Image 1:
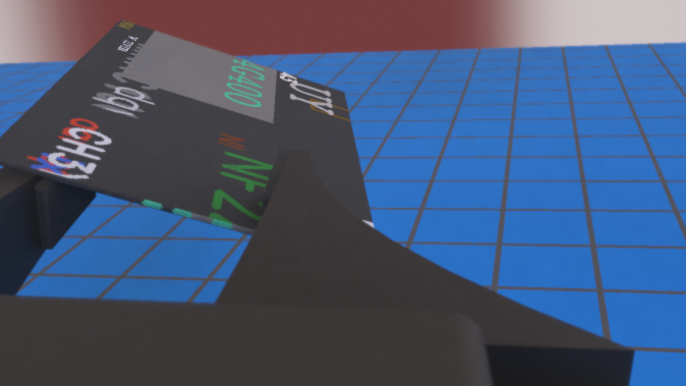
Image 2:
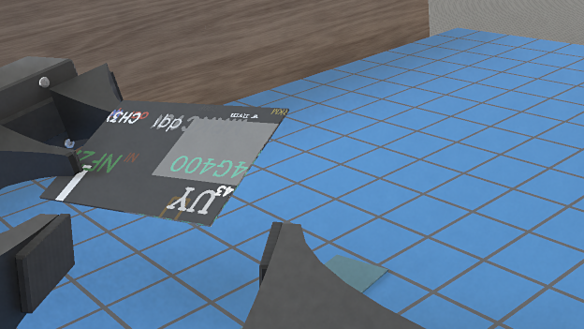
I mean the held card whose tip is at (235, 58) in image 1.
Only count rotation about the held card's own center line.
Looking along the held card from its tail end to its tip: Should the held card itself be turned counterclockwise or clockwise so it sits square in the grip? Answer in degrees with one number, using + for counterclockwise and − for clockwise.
18

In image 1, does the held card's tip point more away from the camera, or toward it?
Away

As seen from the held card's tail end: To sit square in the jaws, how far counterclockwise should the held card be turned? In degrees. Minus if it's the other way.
18

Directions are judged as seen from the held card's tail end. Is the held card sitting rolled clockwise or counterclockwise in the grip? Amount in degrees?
Clockwise, 18°
